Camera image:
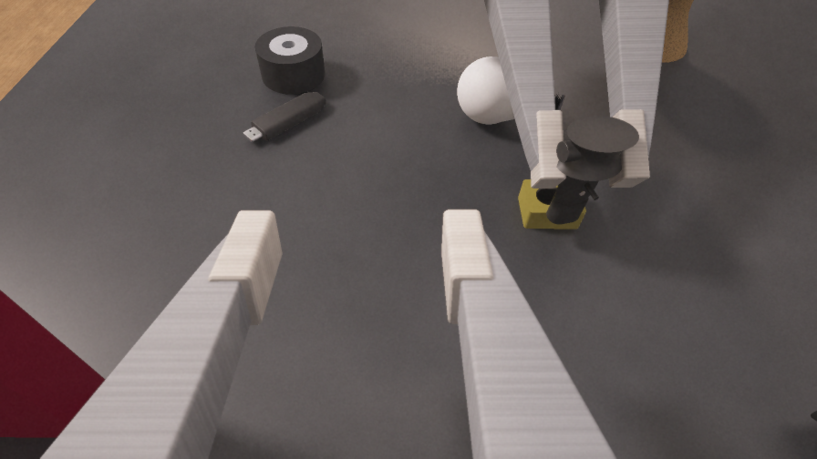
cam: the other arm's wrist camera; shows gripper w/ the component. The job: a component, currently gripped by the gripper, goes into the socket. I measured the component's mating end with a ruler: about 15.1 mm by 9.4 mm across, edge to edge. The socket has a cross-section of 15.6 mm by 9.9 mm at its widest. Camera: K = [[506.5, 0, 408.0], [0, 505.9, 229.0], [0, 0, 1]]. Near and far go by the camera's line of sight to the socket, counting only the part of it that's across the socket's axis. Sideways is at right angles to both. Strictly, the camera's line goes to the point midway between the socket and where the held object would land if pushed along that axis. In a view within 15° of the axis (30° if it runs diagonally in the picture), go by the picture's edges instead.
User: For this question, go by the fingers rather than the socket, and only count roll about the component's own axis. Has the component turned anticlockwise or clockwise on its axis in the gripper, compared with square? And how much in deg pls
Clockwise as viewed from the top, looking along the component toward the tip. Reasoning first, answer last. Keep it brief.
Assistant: Across its tip, its midline runs from [557, 208] to [566, 223]
Square in the fingers, that would run from [560, 208] to [564, 223]
So it's rolled about 16° anticlockwise
Answer: 16° anticlockwise
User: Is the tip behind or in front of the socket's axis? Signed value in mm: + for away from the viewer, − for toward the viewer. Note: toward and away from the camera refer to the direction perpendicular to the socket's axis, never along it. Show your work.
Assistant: Tip at [562, 215], socket at [554, 195]
Gap along the axis ≈ 1.9 mm
Pushed straight in, it lands at [560, 218]
Its miss has a component of 18.8 px toward the viewer
Scale that way ≈ 1.62 px/mm
Offset = 18.8 / 1.62 = 11.6 mm
Answer: -11.6
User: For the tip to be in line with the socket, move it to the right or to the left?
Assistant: left
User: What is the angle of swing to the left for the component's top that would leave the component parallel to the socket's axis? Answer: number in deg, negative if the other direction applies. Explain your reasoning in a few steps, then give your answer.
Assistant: Tip at [562, 215]
30 mm back along its center line: [586, 166]
If it were straight, that would be at [583, 167]
The difference has a component of 2.9 px to the right
At about 2.64 px/mm, that's 2.9 / 2.64 = 1.1 mm
Its top leans asin(1.1 / 30) = 2° that way, so its tip points to the left
Answer: 2
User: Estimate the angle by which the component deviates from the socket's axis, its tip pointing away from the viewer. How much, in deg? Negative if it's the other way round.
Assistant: -3
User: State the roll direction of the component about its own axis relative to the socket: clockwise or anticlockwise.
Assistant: anticlockwise
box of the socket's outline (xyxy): [537, 187, 571, 204]
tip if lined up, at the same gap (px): [555, 193]
